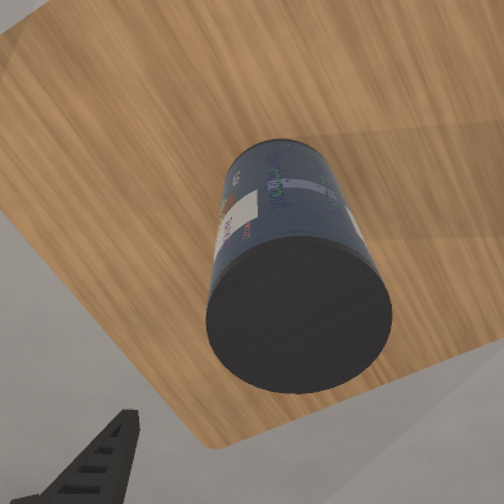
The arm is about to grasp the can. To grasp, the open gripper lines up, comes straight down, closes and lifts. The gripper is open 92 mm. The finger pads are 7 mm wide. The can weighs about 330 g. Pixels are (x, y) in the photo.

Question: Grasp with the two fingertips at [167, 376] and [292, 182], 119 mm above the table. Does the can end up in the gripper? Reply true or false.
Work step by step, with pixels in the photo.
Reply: Way in: clear.
The fingers overlap it by 3 mm from their tips.
They meet a corner or a slope.
That's too steep for friction to hold.
Answer: false
